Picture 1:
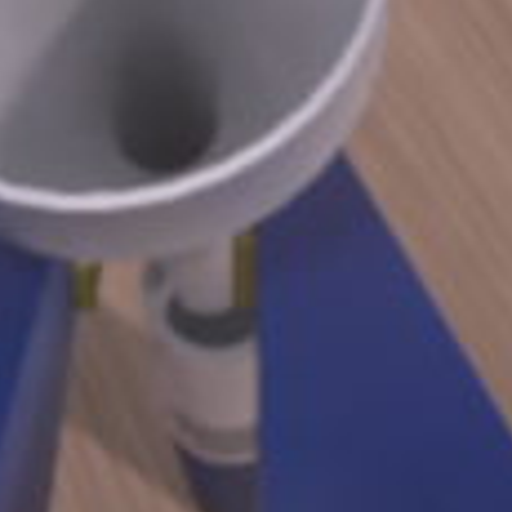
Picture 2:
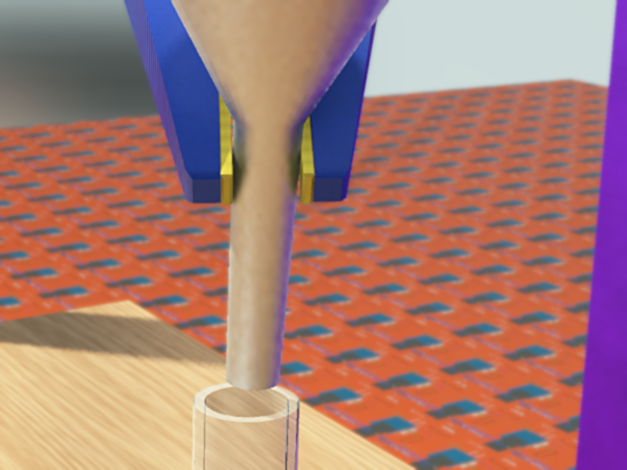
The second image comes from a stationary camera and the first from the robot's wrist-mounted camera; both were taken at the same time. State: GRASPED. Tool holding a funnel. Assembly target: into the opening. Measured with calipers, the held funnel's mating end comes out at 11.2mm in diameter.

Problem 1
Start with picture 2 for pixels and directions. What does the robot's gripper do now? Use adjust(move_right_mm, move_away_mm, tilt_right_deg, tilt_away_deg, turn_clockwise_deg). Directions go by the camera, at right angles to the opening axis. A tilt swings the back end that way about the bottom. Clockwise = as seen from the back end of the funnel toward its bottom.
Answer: adjust(-0.9, 0.2, -2, 0, 0)
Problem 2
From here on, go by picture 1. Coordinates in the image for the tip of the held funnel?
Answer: x=208, y=272
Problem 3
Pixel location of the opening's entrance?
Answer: x=217, y=283
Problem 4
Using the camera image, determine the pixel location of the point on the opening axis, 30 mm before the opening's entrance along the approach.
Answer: x=204, y=194
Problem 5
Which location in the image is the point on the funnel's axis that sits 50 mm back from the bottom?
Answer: x=157, y=91
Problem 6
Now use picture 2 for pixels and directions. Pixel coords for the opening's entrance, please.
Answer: x=246, y=401
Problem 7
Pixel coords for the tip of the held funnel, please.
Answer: x=252, y=380
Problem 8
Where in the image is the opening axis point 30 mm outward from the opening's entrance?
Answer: x=250, y=228
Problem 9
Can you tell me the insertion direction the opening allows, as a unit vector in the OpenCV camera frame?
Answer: [-0.03, 0.96, 0.26]
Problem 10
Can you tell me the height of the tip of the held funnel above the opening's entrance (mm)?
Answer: 4 mm
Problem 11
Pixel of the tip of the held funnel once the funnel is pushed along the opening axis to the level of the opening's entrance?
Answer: x=251, y=401
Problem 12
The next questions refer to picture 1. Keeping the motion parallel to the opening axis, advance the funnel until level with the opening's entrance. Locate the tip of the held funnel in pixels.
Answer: x=209, y=281
